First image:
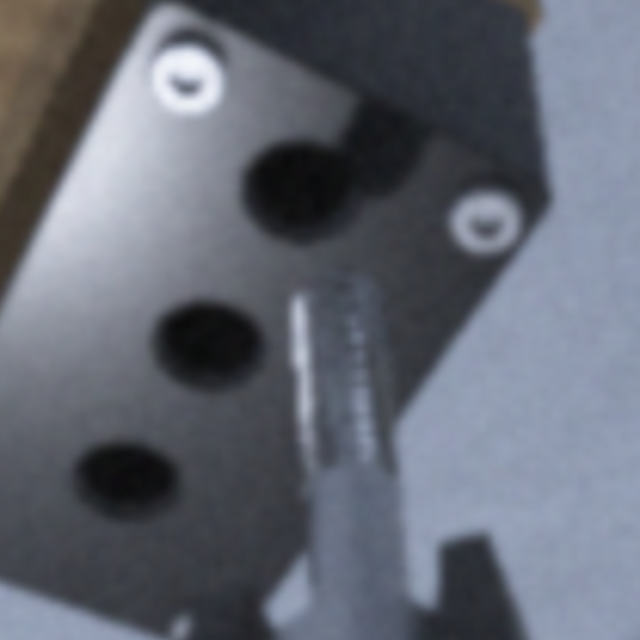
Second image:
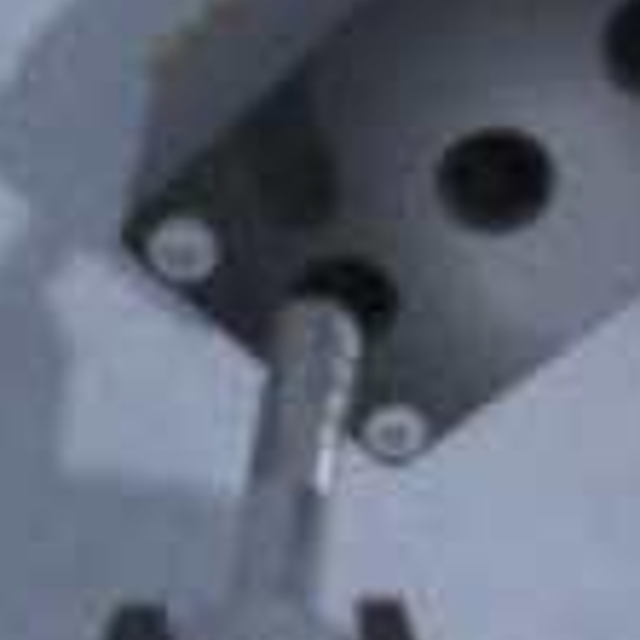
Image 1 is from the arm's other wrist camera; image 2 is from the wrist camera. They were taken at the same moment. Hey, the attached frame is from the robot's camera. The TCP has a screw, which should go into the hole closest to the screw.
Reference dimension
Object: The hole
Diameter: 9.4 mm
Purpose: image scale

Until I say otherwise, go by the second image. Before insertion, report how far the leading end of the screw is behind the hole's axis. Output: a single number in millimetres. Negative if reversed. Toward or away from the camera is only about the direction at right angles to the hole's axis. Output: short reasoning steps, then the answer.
The second image: tip at (314, 331), hole at (343, 304)
The first image: tip at (341, 302), hole at (301, 192)
Let g be the gap along the axis, d the offset away from the second image's camera, and s the offset to the right in the second image
s ≈ -2.6 mm
In the second image it looks 2.7 mm out along the axis: 0.56 g + 0.83 d + 0.01 s = 2.7
In the first image it looks 9.5 mm out along the axis: 0.54 g - 0.8 d + 0.24 s = 9.5
Solving: g = 11.8 mm, d = -4.7 mm
Answer: -4.7
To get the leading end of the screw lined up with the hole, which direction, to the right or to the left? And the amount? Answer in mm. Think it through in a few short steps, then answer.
Tip at (314, 331), hole at (343, 304)
Gap along the axis ≈ 11.7 mm
Pushed straight in, it lands at (320, 263)
Its miss has a component of 26.2 px to the left
Scale that way ≈ 9.89 px/mm
Offset = 26.2 / 9.89 = 2.6 mm
Answer: 2.6 mm right
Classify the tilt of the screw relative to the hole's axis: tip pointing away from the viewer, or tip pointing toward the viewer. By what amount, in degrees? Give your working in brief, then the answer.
Tip at (314, 331)
30 mm back along its center line: (283, 536)
If it were straight, that would be at (298, 539)
The difference has a component of 1.9 px toward the viewer
At about 8.97 px/mm, that's 1.9 / 8.97 = 0.2 mm
Its back end leans asin(0.2 / 30) = 0° that way
Answer: 0°
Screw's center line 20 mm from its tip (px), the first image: (350, 444)
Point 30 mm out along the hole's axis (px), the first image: (294, 395)
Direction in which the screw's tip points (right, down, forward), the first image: [-0.08, -0.70, 0.71]
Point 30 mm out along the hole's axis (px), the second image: (332, 494)
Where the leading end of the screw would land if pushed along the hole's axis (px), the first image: (341, 228)
